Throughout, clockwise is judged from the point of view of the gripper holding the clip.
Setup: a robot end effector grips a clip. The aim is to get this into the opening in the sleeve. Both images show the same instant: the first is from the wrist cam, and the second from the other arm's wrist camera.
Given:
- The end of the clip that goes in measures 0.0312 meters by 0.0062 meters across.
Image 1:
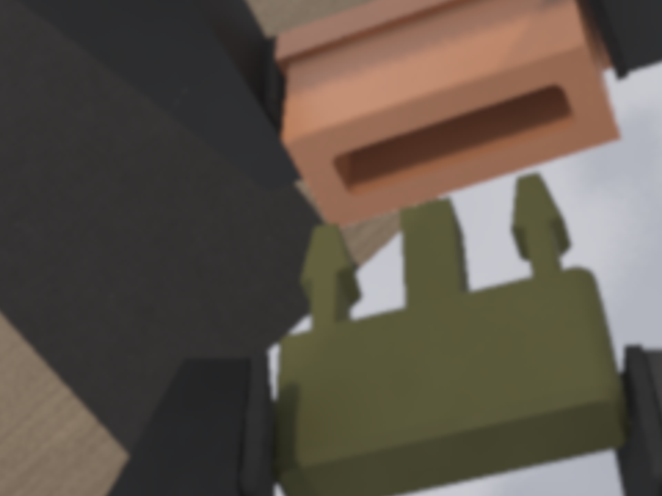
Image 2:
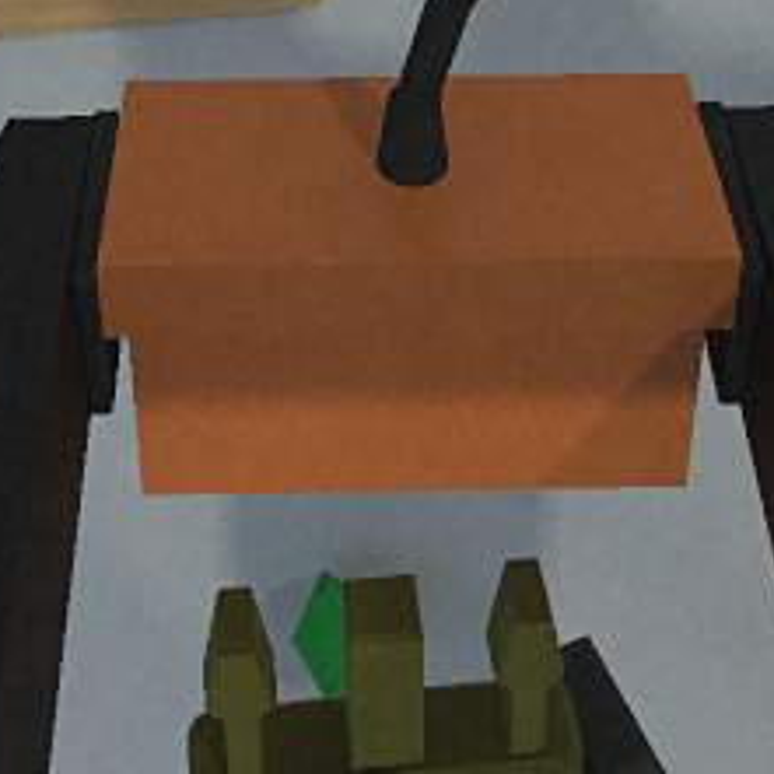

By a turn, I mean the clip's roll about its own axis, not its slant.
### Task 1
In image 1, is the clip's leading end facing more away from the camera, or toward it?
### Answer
Away
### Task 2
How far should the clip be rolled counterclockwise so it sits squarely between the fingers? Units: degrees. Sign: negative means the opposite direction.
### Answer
-16
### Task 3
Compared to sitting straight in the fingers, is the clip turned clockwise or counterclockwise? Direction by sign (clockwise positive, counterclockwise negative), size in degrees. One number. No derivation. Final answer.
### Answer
-16
